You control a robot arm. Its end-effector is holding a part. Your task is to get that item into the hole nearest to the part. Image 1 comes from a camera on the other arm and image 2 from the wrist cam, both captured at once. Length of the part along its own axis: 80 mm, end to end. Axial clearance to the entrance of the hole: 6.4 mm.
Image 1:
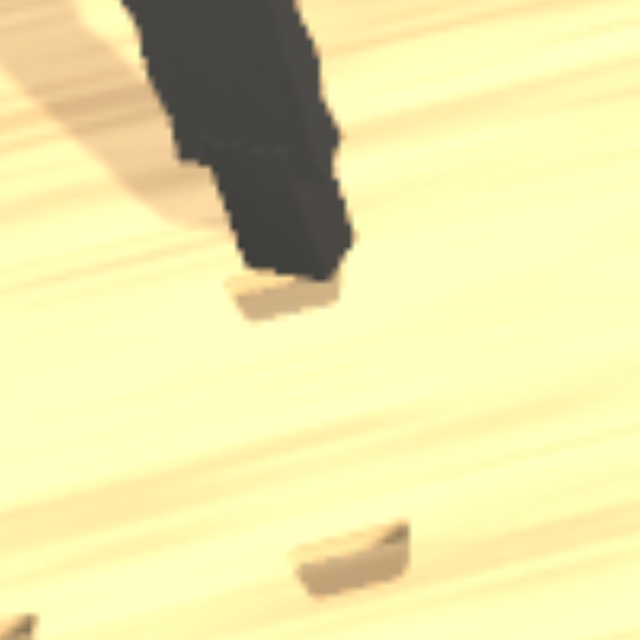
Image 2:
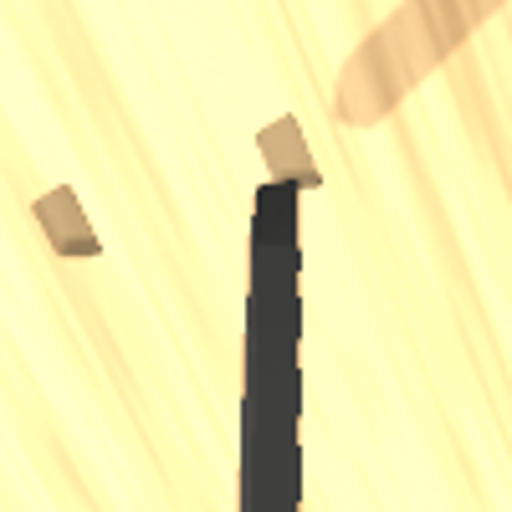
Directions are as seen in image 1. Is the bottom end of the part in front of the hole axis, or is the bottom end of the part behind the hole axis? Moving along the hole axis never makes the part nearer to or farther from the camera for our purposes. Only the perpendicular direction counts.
In front
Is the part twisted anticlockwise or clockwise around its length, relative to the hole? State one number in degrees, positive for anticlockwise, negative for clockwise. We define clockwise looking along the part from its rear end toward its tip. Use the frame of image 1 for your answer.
-27.3
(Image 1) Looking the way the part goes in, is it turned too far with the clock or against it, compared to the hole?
With it
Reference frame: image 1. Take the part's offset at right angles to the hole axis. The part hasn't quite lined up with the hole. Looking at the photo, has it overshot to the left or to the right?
It has overshot to the right.
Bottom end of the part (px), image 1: (294, 252)
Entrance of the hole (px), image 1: (286, 286)
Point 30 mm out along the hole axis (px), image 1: (212, 26)
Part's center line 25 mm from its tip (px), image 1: (221, 31)
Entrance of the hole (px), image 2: (287, 156)
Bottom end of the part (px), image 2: (273, 213)
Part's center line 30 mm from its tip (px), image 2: (269, 432)
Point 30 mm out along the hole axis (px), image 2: (286, 369)
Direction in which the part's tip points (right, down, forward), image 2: [-0.04, -0.56, 0.83]
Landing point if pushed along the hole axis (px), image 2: (274, 172)
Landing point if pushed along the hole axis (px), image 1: (308, 303)
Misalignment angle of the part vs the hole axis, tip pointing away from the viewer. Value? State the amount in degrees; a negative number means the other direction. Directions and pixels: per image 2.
1.5
